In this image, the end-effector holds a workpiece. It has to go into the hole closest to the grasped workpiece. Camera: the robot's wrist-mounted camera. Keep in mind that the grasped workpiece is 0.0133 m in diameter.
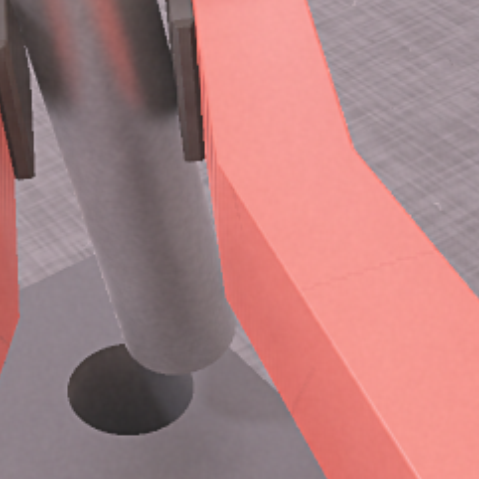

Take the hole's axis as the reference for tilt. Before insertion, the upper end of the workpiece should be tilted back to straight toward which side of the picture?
Right
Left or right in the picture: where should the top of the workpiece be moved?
Right
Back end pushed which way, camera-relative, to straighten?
Away from the camera.
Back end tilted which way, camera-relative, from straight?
Toward the camera.
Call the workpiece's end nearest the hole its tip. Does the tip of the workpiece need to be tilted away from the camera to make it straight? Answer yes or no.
no
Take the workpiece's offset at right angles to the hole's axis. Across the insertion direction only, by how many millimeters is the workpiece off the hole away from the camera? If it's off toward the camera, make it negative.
-1.3 mm
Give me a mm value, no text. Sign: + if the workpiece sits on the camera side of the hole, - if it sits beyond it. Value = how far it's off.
1.3
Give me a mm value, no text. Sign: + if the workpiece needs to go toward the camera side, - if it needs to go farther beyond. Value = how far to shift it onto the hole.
-1.3
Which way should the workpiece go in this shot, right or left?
It should go left.
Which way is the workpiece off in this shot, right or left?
It's off to the right.
